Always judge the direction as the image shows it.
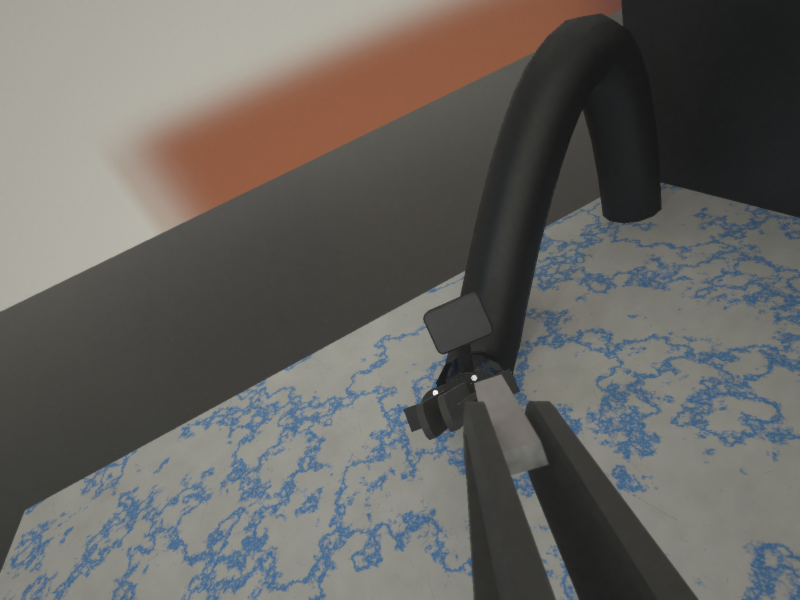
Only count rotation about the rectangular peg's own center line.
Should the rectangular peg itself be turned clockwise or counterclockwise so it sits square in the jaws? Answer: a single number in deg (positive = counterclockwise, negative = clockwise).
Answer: -18
